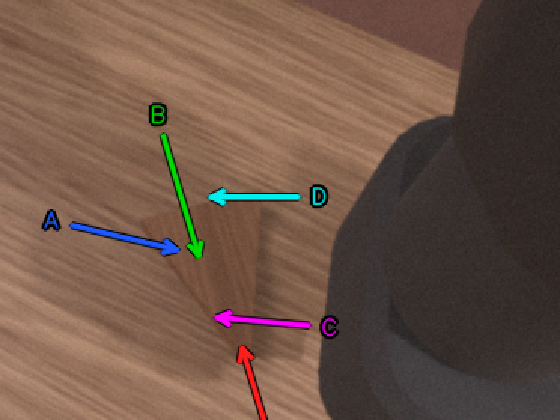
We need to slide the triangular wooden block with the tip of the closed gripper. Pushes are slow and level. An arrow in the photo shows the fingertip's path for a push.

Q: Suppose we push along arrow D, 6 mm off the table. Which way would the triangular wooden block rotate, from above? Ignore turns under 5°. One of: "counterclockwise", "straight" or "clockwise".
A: counterclockwise
